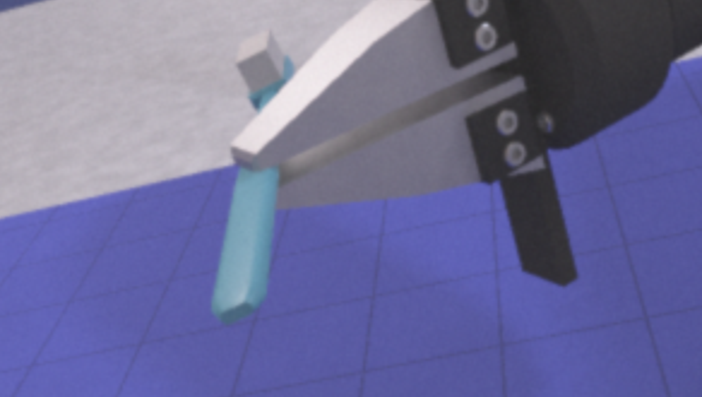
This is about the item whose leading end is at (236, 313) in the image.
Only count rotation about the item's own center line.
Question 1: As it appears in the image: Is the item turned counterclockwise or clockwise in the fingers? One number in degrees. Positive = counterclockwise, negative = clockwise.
10
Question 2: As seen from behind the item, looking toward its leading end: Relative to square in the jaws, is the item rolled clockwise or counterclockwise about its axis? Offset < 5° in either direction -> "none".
clockwise
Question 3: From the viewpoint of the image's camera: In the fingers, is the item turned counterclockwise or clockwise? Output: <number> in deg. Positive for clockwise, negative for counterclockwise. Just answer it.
-10
